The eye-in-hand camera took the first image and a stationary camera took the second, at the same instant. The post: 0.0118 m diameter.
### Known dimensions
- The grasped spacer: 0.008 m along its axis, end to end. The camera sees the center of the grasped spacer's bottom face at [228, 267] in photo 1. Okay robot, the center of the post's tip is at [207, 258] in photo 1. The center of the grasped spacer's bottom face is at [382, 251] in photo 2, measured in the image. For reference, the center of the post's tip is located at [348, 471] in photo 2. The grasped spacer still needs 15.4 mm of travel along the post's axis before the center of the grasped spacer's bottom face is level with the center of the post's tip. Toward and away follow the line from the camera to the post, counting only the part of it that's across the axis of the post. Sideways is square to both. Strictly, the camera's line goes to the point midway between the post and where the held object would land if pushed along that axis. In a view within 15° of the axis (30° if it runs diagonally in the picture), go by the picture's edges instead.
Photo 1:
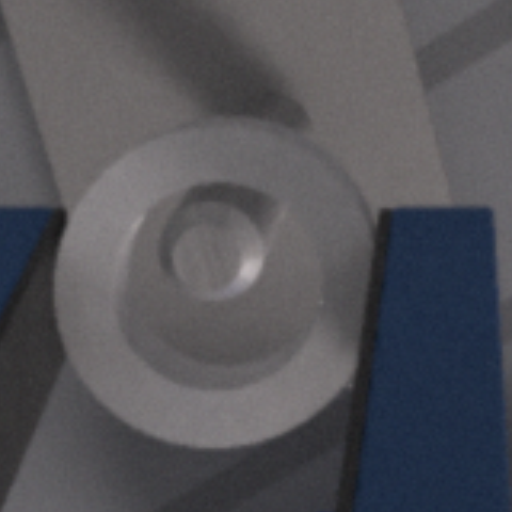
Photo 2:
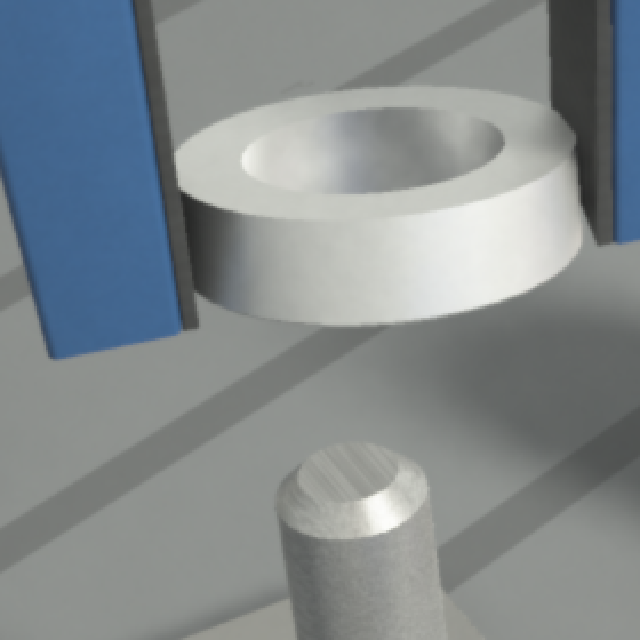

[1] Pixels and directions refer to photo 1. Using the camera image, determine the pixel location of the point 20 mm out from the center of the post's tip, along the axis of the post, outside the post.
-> [164, 340]

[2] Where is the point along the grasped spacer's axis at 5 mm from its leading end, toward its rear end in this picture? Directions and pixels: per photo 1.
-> [222, 279]

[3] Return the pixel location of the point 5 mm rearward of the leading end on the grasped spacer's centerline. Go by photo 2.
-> [376, 189]

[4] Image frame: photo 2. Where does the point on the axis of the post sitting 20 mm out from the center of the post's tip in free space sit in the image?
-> [316, 251]

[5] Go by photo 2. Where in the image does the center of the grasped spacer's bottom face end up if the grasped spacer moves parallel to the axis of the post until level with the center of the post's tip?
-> [403, 417]

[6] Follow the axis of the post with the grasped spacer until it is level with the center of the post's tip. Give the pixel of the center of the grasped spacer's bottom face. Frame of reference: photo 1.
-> [255, 210]

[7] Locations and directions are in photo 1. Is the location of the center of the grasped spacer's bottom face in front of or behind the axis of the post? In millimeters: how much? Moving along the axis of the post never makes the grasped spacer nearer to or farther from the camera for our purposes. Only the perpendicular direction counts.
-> in front, 7.5 mm

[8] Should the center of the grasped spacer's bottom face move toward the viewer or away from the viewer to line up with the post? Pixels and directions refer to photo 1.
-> away

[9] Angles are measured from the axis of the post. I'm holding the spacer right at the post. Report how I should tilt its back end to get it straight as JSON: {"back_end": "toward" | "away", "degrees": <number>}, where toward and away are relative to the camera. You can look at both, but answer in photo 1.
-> {"back_end": "away", "degrees": 11}

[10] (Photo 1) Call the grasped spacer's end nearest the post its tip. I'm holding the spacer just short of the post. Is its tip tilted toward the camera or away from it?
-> Away from the camera.

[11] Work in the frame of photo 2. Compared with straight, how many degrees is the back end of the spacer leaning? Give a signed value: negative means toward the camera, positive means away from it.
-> +11°

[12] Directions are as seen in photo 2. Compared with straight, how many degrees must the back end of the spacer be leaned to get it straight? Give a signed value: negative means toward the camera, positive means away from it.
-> -11°

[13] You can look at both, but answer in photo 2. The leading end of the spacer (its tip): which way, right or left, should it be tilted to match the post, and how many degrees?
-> Right, 2°
